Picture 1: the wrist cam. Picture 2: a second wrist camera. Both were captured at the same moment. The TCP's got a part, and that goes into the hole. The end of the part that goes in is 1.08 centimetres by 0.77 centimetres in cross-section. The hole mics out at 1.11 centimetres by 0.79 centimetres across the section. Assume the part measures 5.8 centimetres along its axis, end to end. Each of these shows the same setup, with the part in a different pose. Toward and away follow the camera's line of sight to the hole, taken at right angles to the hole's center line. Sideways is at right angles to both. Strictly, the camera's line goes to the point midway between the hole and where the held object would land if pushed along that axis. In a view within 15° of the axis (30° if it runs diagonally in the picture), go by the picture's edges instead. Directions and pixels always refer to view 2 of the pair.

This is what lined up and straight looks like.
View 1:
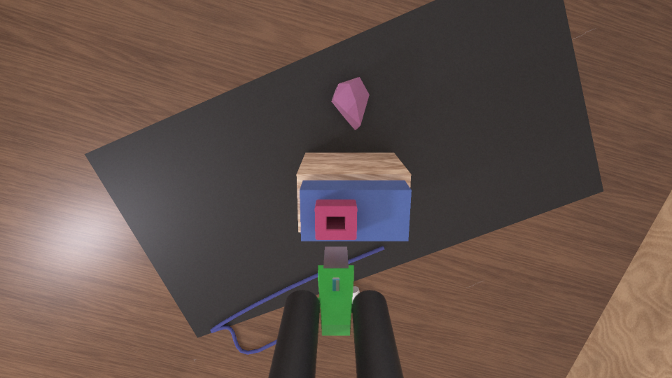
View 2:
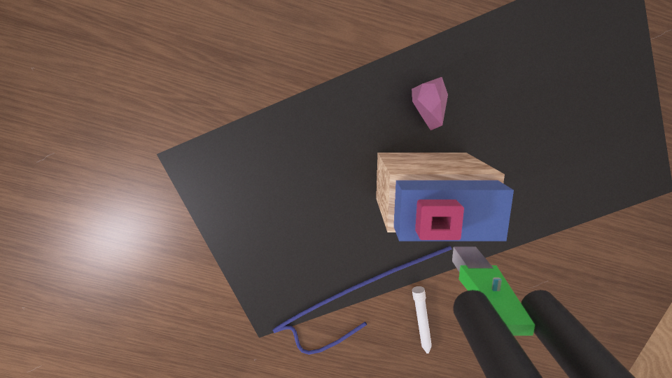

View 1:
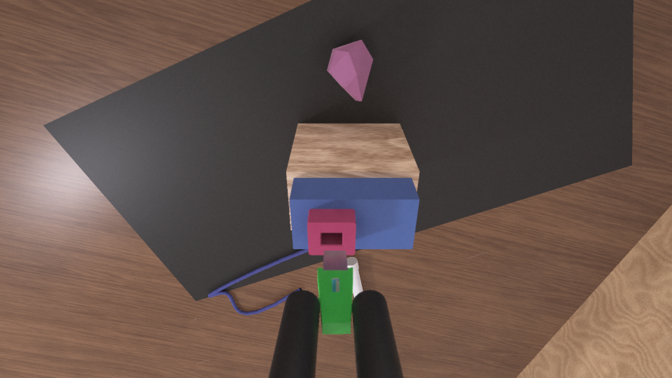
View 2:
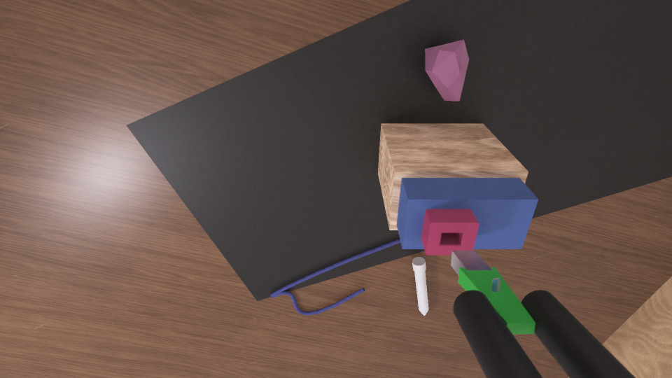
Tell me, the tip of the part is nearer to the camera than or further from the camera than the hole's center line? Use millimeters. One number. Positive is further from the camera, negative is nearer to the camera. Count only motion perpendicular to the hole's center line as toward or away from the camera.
2
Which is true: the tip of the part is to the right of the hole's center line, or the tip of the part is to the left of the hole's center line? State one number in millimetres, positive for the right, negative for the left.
1
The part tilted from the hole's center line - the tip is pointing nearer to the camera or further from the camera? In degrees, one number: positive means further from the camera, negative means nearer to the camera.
15
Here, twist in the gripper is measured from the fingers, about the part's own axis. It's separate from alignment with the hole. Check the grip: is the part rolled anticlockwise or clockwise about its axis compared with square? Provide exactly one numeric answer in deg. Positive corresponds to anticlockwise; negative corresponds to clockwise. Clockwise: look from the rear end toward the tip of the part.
0
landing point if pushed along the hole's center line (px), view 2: (454, 240)
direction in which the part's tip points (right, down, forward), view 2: [-0.01, -0.24, 0.97]
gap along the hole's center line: 13 mm
